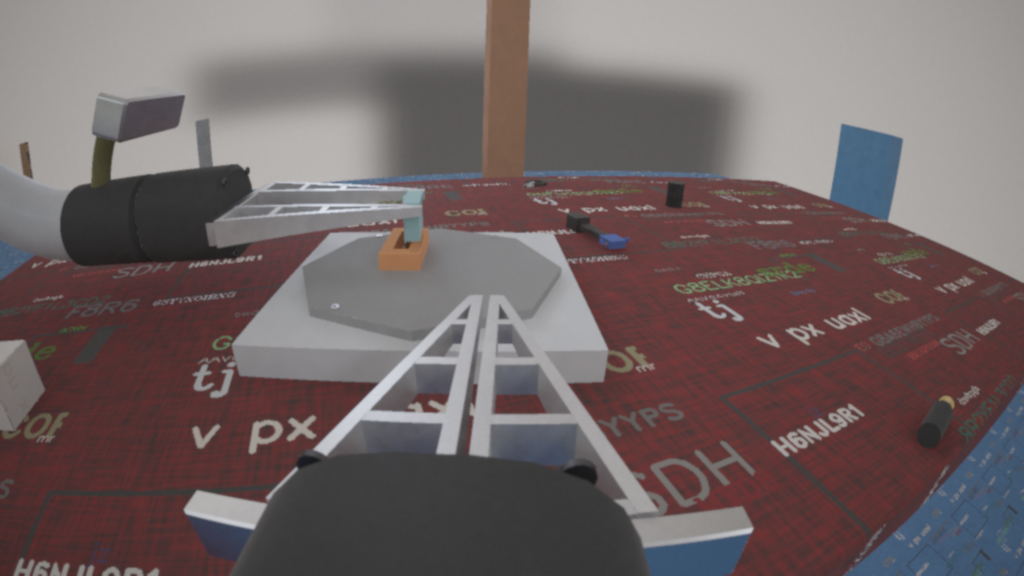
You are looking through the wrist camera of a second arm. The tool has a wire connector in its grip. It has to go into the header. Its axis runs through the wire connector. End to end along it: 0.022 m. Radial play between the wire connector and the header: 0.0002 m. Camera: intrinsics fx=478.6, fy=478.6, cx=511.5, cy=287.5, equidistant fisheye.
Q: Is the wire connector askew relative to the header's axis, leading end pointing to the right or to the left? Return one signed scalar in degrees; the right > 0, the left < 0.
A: -1
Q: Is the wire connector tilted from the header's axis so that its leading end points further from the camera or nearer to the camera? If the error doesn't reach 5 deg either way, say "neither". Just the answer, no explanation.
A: neither
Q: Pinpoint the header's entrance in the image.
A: [405, 239]
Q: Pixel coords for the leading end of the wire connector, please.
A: [414, 233]
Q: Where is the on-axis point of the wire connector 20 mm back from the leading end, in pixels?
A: [413, 199]
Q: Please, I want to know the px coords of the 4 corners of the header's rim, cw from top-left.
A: [401, 231], [416, 231], [408, 249], [392, 249]
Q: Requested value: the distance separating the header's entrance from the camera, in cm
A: 27.4 cm
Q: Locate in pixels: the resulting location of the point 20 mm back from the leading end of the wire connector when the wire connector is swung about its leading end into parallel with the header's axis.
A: [413, 199]
